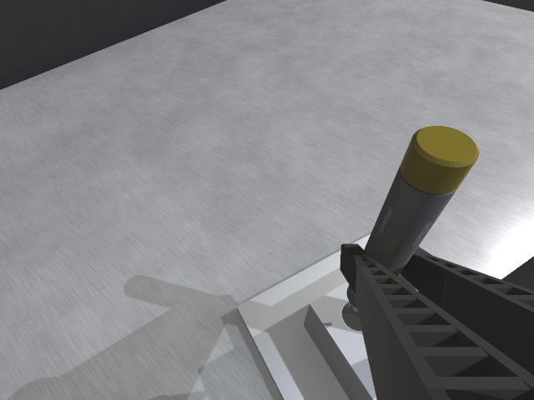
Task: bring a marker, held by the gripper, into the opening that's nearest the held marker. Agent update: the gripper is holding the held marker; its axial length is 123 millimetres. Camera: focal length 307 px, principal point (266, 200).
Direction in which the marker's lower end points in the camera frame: [0.02, 0.64, 0.77]
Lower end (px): (355, 310)
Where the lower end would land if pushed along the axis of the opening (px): (351, 315)
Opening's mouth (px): (356, 315)

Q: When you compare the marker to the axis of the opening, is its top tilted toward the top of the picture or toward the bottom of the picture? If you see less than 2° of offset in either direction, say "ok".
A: ok

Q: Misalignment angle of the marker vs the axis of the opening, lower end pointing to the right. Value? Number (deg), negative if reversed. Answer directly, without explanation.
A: 1.2
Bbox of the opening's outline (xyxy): [342, 300, 371, 330]
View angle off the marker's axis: 24.4°

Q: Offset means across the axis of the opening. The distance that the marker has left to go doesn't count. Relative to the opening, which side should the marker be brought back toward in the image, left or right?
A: Right
